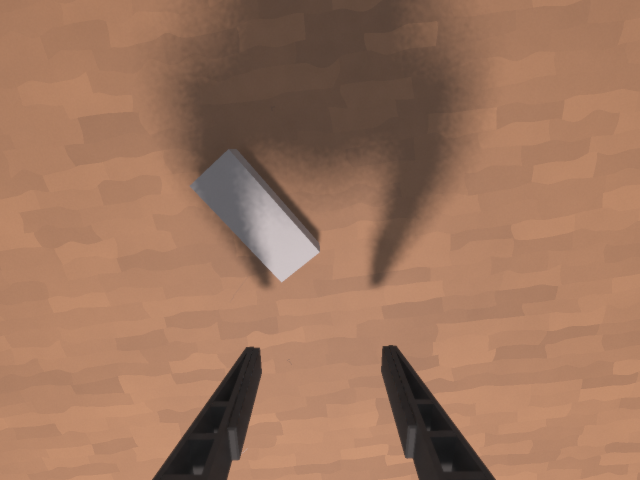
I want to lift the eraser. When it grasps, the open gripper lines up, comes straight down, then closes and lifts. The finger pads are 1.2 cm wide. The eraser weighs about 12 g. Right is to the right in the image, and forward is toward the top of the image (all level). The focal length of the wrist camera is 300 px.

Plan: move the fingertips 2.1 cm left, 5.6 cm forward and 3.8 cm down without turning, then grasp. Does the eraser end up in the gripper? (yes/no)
no

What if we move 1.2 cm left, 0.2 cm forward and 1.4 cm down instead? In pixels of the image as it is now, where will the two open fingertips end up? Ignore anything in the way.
[238, 334] and [346, 333]

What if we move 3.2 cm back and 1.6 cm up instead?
[258, 462] and [384, 461]
